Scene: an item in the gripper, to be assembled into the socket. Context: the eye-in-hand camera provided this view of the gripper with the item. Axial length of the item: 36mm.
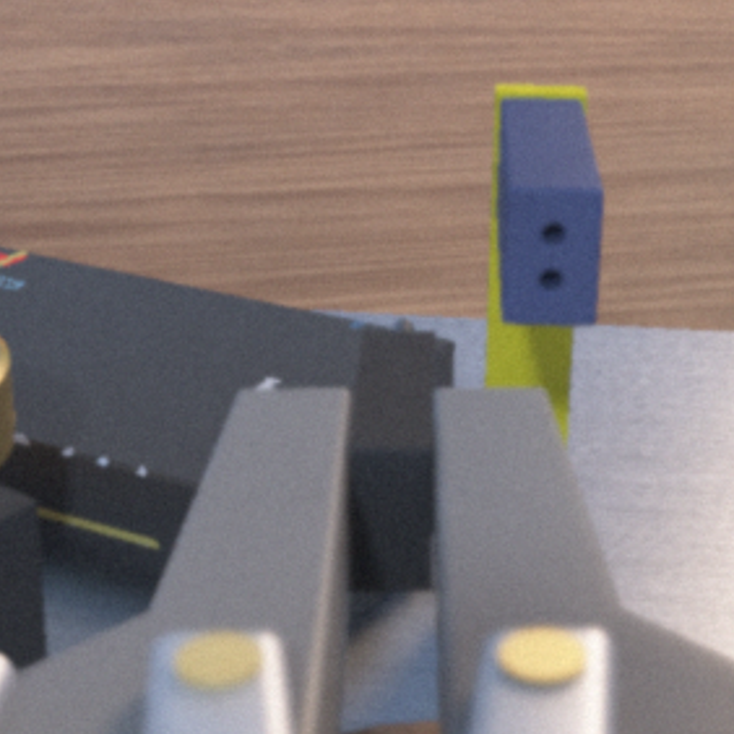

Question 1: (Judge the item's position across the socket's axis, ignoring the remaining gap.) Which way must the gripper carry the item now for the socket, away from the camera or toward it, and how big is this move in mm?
Toward the camera, 1.1 mm.

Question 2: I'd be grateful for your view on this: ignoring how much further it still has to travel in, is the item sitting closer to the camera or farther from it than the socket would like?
farther

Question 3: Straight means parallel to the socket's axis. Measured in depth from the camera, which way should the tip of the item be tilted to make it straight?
Toward the camera

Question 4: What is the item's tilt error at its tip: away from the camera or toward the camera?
The tip is off by 4° away from the camera.

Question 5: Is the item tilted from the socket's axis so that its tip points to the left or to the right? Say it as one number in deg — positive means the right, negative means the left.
-1
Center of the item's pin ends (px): (403, 355)
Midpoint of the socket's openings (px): (552, 258)
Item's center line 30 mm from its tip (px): (392, 488)
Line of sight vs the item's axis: 19°
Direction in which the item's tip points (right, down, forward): [0.00, -0.29, 0.96]
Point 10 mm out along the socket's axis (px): (556, 293)
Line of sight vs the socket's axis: 20°
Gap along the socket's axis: 22.4 mm
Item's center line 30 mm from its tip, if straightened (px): (387, 513)
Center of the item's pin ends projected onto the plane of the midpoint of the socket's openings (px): (411, 271)
